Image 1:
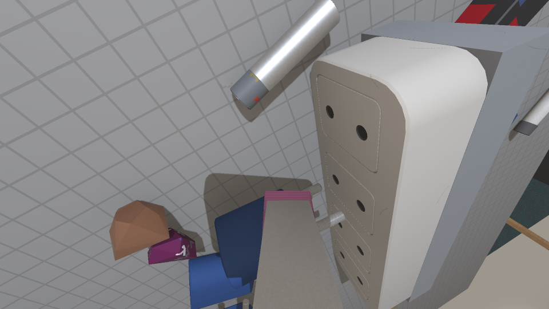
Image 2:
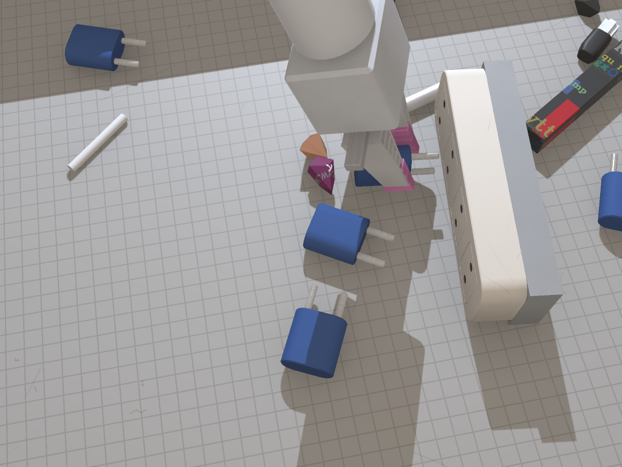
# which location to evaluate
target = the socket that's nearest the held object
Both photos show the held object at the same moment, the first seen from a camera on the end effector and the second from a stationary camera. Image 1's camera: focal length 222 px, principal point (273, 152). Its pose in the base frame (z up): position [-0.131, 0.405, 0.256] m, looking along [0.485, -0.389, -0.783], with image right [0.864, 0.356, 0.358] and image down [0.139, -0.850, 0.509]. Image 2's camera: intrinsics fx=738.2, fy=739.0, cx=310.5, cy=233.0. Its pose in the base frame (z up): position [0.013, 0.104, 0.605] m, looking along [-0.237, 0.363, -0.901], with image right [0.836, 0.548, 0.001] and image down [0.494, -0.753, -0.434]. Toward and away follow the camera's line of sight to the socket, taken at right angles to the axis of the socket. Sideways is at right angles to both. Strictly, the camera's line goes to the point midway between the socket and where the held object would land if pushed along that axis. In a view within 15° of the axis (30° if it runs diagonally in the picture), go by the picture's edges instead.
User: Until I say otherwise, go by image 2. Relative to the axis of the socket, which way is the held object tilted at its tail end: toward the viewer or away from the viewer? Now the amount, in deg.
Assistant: away, 0.5°
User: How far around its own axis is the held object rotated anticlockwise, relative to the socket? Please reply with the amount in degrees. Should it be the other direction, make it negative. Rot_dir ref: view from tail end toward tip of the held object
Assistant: 0.0
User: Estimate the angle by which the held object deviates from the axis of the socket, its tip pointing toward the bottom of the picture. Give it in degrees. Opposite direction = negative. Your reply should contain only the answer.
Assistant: -0.2
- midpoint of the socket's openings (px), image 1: (347, 191)
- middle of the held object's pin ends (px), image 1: (331, 199)
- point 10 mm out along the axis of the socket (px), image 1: (328, 200)
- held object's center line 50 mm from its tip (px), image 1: (229, 248)
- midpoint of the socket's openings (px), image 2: (450, 162)
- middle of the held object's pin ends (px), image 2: (436, 163)
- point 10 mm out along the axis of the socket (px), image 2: (434, 163)
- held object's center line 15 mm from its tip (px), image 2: (413, 164)
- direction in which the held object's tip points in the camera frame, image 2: [1.00, -0.05, 0.02]
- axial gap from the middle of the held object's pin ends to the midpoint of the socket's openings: 9 mm
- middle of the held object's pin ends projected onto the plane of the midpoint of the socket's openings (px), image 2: (450, 162)
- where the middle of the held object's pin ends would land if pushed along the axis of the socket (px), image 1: (347, 191)
